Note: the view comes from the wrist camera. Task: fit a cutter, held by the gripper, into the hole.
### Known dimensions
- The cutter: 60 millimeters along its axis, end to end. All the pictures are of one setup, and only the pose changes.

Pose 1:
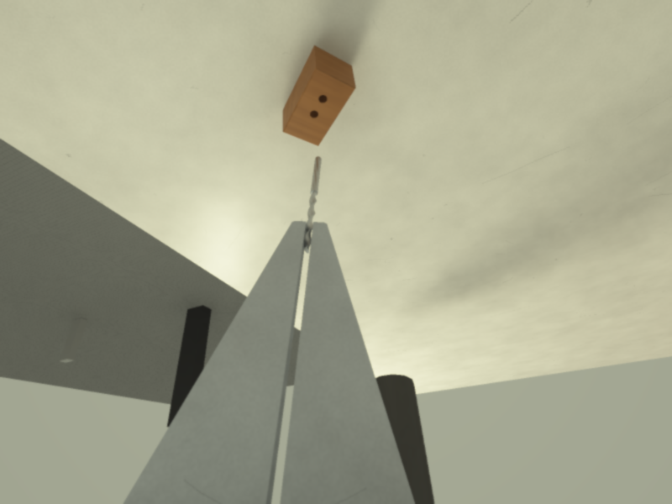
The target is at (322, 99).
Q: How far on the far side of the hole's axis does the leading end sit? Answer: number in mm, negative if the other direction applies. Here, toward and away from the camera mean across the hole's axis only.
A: +20.1

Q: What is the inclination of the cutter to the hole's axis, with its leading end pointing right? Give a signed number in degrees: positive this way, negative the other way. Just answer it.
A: +6

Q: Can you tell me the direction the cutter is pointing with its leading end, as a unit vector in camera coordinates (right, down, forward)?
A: [0.03, -0.71, 0.70]

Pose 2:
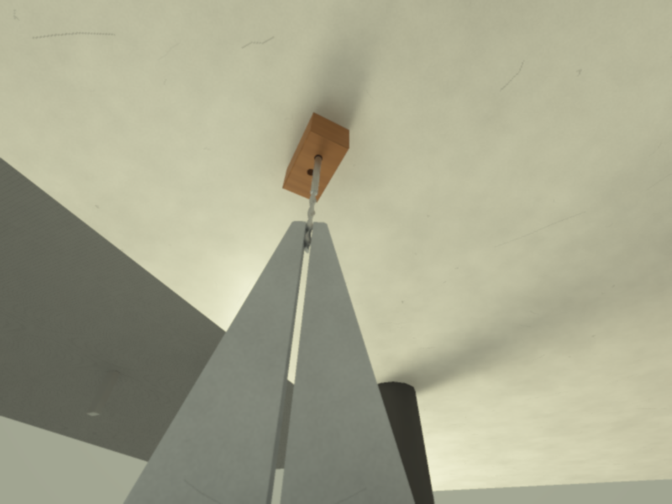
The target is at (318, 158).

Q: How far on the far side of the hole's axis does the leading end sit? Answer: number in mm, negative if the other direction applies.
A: 0.0

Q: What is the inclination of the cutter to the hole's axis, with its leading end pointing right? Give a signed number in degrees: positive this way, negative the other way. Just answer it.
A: 0

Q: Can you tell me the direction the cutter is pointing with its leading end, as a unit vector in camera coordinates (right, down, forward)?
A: [0.03, -0.71, 0.70]

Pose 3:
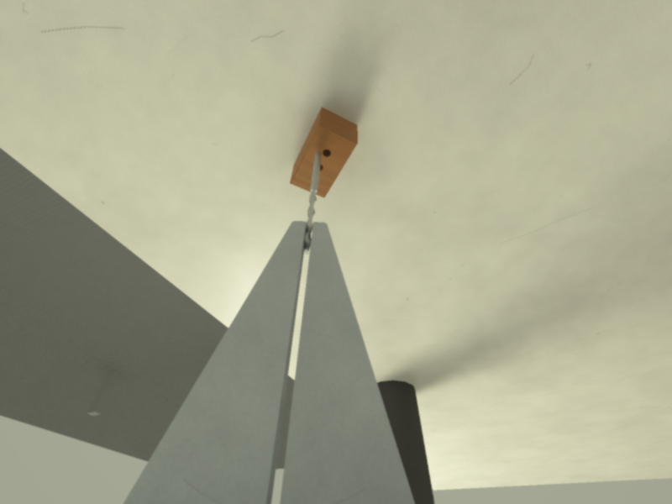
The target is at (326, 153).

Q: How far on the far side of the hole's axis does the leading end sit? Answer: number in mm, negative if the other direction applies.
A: -0.7

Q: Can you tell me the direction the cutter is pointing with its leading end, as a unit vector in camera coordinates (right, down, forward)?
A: [0.03, -0.76, 0.65]

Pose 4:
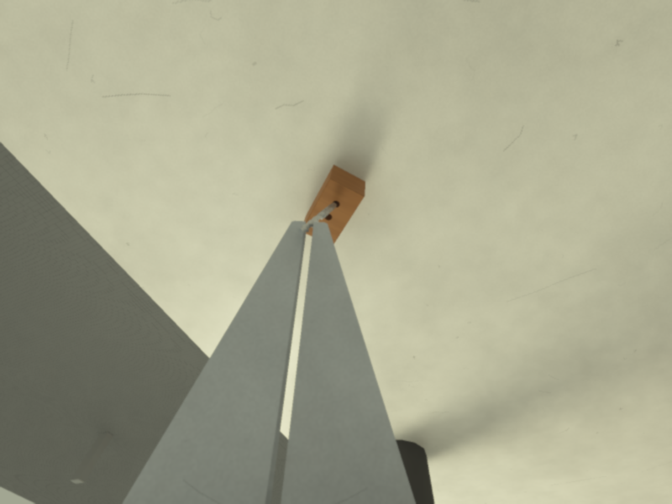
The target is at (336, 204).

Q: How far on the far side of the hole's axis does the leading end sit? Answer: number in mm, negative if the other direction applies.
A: -0.4

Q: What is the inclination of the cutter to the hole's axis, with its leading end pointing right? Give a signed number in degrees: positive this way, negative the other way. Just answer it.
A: +9

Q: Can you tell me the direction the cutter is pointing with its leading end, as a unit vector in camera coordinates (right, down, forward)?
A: [0.18, -0.28, 0.95]

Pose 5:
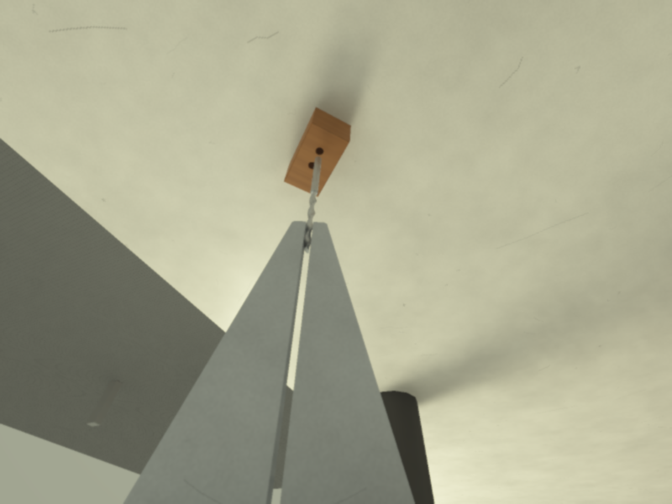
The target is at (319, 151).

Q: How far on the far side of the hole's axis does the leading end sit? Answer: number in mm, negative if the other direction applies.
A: +1.2

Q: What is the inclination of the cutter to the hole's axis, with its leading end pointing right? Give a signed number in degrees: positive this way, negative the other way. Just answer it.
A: -2

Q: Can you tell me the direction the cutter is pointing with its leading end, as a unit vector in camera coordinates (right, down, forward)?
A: [0.03, -0.71, 0.70]

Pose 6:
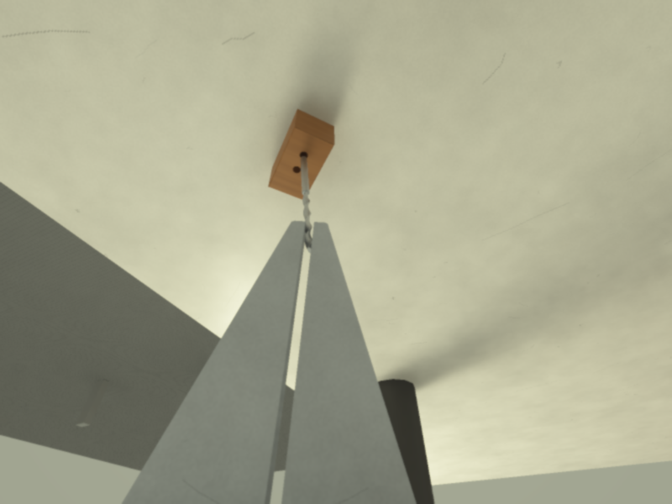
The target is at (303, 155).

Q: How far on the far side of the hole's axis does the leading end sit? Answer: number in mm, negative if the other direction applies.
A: +1.7

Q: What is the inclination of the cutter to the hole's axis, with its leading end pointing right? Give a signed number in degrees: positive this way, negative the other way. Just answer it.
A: -5

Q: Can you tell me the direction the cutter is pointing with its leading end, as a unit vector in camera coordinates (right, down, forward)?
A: [-0.10, -0.71, 0.69]

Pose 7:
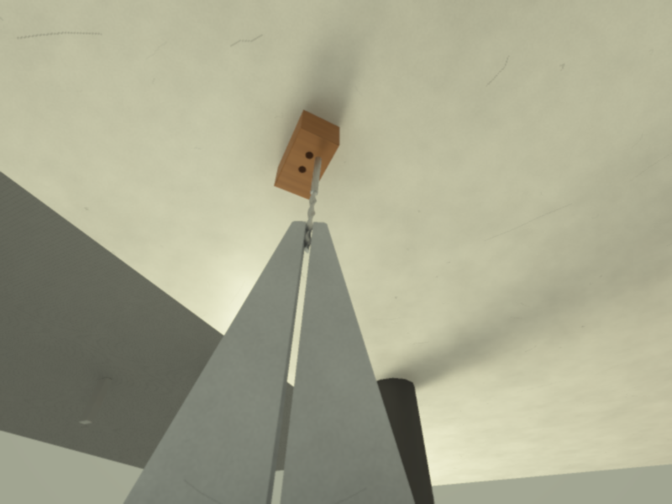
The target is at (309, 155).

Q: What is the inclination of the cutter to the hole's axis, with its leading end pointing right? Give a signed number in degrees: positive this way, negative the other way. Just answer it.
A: +2

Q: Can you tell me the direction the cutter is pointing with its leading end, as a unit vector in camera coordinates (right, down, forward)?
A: [0.03, -0.71, 0.70]

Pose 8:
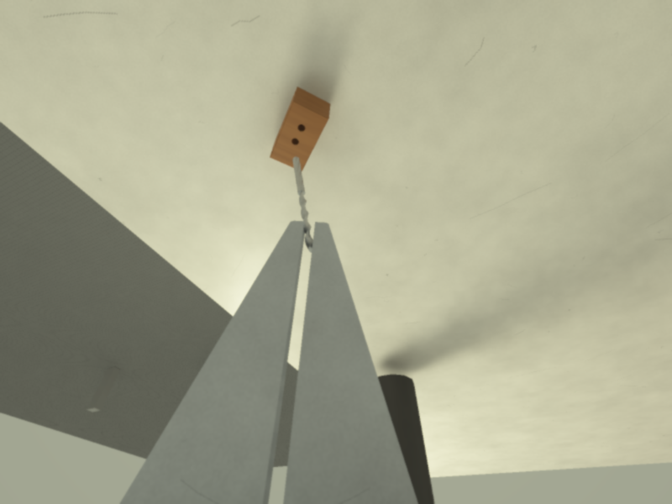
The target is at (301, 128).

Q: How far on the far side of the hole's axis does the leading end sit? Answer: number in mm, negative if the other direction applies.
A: +1.9

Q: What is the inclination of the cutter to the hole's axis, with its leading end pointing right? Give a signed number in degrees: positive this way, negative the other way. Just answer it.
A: -11

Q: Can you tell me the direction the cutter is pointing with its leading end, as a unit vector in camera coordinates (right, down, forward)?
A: [-0.17, -0.71, 0.69]
